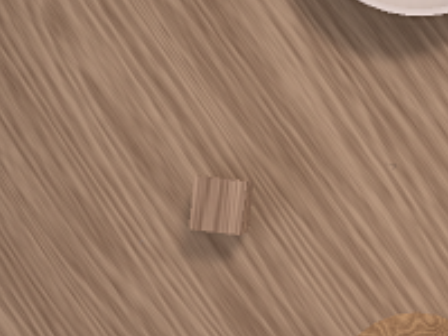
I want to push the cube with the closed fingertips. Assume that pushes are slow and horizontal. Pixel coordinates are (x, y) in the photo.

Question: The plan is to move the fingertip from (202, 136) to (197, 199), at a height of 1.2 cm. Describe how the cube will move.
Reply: It slides, and turns counterclockwise by about 45° (seen from above).
